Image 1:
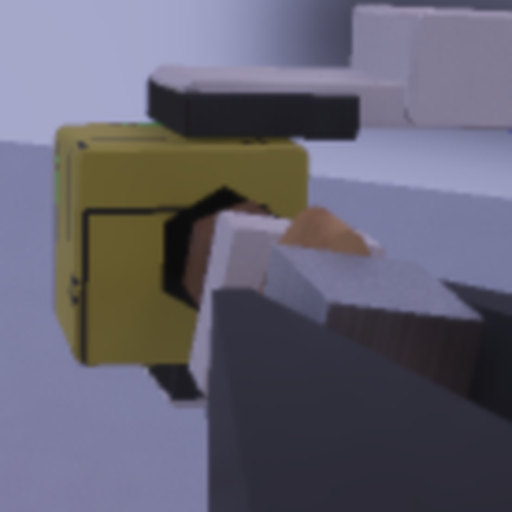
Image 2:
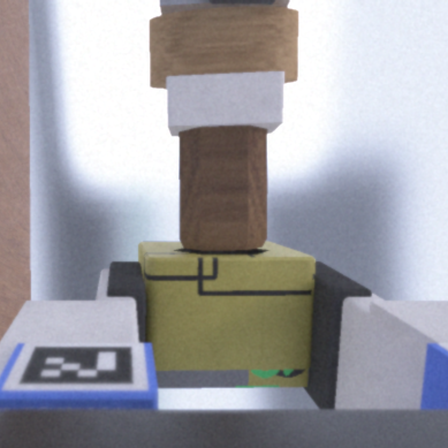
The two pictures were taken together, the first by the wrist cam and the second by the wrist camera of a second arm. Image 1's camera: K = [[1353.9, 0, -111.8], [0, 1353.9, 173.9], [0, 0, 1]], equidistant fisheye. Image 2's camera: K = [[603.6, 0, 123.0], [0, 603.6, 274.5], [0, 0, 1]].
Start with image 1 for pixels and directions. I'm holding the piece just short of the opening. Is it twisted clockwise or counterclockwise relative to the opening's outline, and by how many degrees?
Clockwise, 9 degrees.
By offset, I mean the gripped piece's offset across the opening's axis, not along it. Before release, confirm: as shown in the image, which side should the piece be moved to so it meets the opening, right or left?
Left
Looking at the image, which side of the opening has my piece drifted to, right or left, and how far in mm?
Right, 2 mm
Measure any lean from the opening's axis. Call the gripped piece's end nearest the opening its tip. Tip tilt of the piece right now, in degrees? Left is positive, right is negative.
-2°
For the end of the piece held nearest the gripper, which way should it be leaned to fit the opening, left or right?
right
